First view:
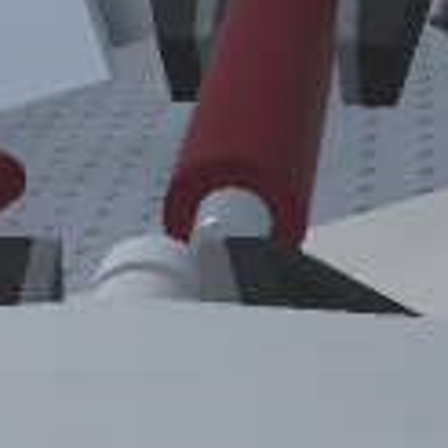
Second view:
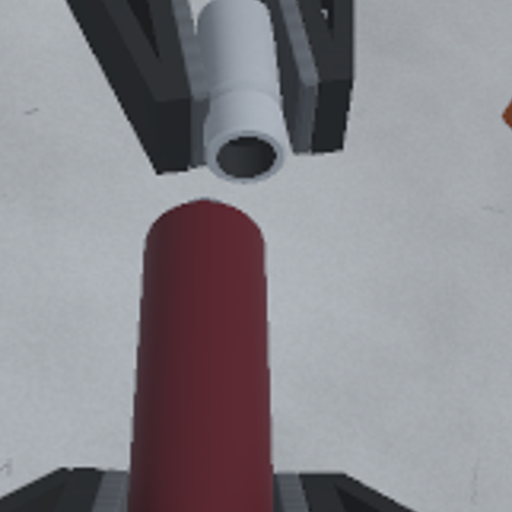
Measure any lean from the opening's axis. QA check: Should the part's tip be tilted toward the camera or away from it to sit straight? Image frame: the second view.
The tip should be tilted 10.9° toward the camera.
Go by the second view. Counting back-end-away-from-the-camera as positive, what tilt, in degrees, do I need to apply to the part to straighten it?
10.9 degrees
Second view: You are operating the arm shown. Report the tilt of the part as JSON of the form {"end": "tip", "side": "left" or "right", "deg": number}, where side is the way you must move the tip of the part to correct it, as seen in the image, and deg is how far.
{"end": "tip", "side": "left", "deg": 2.4}
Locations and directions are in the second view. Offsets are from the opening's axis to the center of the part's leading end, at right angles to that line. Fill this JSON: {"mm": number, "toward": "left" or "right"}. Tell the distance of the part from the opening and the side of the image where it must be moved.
{"mm": 4.8, "toward": "right"}
